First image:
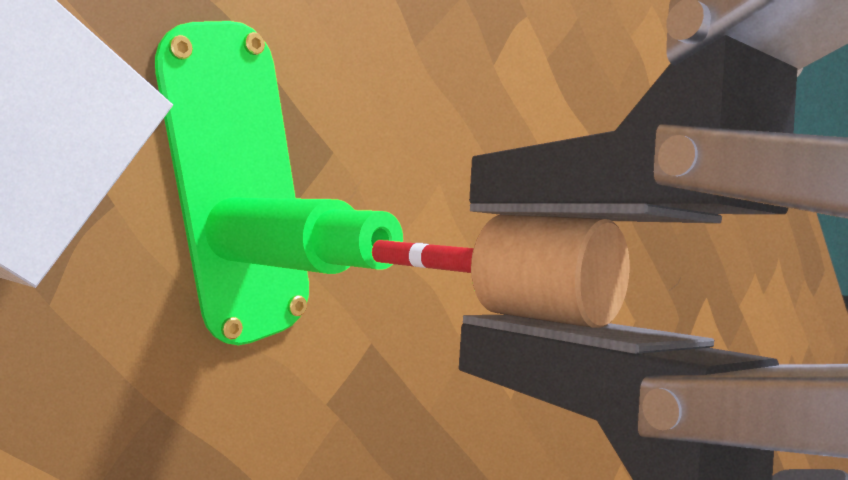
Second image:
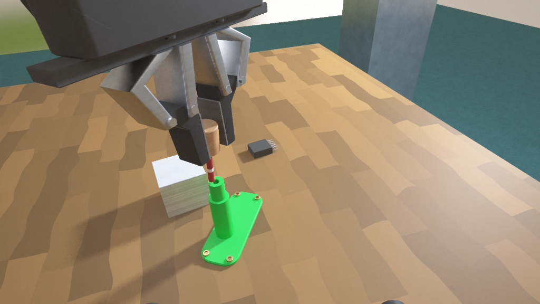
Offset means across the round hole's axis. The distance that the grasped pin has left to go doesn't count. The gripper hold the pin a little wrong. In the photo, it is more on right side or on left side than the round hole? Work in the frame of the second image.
Left side

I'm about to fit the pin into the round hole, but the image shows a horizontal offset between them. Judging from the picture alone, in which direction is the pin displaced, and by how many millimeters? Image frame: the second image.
Left, 3 mm.

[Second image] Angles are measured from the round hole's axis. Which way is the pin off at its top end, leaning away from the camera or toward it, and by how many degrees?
Toward the camera, 3.7°

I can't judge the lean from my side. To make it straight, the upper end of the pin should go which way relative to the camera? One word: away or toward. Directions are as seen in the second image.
away

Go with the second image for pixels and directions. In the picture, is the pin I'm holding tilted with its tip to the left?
Yes

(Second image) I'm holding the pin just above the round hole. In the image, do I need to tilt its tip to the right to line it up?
Yes
